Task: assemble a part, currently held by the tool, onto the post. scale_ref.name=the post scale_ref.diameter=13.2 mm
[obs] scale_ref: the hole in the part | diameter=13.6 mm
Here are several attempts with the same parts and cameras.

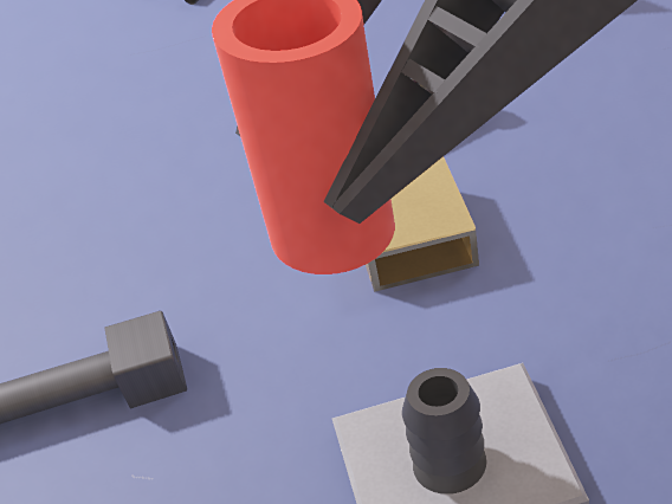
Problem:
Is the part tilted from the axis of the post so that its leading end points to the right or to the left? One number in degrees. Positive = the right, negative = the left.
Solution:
-1

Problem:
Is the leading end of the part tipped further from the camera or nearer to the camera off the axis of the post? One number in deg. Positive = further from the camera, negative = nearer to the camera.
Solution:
1

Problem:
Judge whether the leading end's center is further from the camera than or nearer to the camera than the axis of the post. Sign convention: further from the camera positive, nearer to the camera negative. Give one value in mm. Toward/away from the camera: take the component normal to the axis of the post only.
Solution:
11.0

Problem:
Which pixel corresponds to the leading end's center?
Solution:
(333, 232)

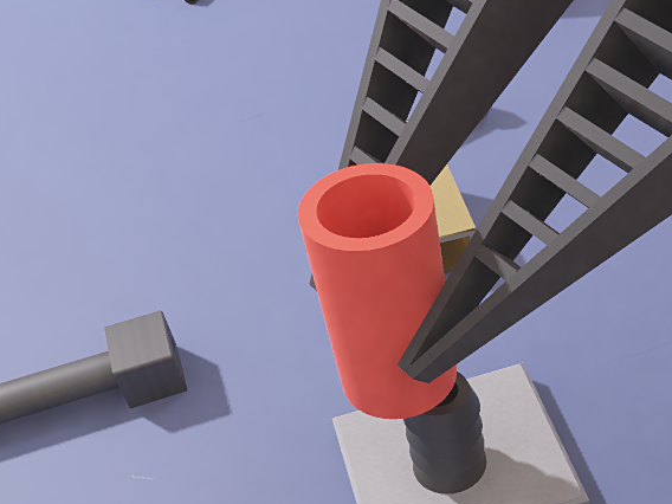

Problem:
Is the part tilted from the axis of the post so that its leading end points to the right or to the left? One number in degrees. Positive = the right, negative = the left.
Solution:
0

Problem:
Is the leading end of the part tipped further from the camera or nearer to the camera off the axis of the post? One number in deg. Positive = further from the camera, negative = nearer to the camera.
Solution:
0

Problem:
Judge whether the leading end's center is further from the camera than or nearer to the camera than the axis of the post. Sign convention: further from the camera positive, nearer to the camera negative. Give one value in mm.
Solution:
1.6

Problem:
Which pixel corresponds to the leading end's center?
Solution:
(399, 375)

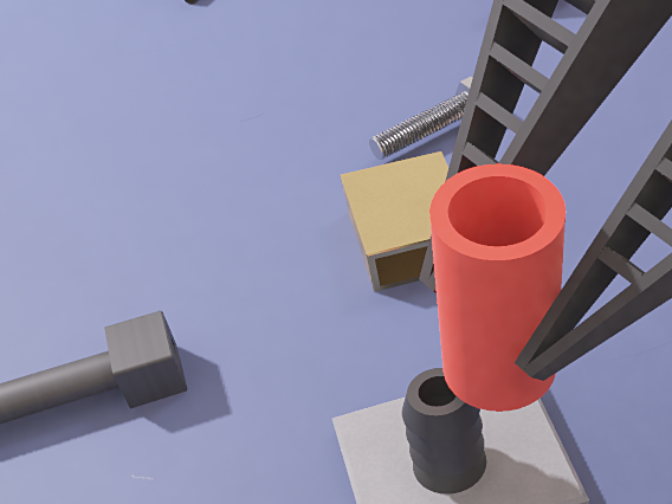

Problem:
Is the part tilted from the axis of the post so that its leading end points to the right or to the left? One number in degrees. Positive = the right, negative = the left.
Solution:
-2

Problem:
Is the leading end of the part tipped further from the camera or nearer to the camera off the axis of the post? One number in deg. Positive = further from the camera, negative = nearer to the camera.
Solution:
5

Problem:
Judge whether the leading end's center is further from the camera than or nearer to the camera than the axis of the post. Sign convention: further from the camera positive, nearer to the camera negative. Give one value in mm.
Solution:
1.9

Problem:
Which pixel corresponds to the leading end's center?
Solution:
(499, 365)

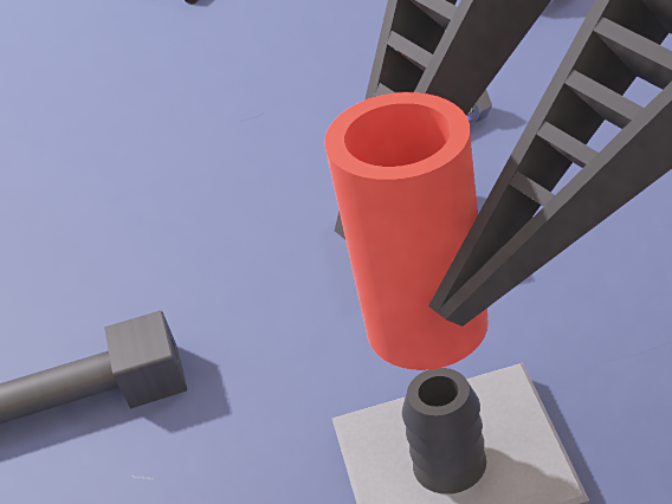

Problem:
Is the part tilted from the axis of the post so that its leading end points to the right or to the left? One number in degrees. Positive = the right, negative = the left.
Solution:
0

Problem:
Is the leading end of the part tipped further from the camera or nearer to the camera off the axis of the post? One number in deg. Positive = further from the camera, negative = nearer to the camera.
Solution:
0

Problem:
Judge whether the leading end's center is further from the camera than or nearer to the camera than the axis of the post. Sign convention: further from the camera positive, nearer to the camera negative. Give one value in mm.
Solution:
0.0

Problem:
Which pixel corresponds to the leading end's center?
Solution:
(427, 326)

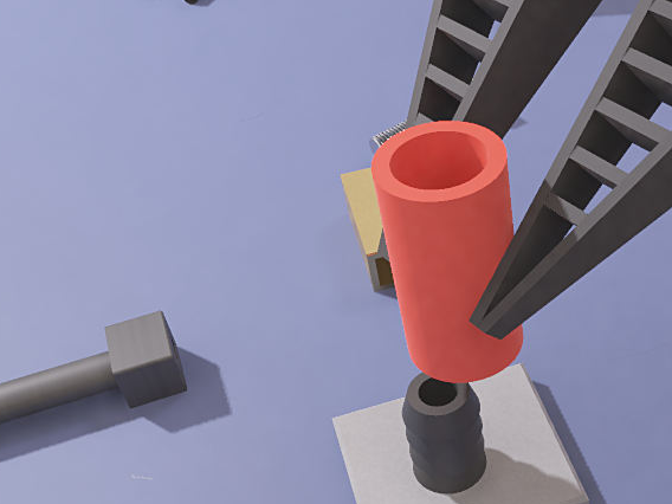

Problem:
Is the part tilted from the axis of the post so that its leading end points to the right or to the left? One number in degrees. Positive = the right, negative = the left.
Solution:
1

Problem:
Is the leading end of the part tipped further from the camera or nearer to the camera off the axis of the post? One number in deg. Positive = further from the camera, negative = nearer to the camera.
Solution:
-2

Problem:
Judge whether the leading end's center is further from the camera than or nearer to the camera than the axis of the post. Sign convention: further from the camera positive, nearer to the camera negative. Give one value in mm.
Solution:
3.2

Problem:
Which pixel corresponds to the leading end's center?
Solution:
(465, 341)

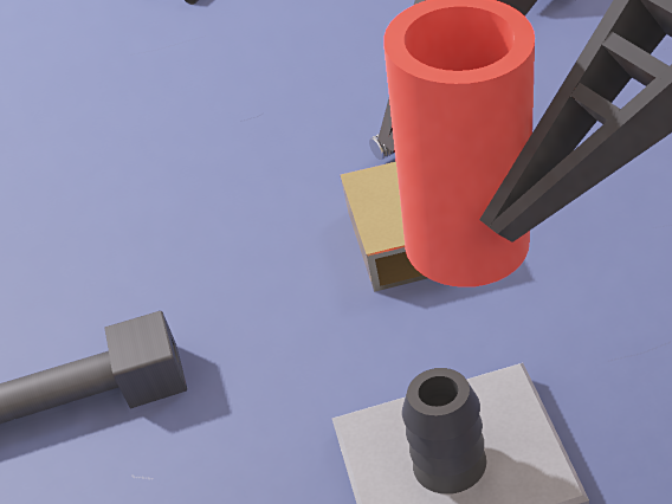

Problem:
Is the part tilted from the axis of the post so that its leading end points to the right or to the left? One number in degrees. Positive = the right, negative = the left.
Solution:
-3

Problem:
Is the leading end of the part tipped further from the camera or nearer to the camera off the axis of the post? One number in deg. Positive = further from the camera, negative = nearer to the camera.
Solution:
4

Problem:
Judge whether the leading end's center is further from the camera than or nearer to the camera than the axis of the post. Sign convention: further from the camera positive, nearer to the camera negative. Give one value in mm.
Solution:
5.9

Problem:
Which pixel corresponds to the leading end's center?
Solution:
(467, 242)
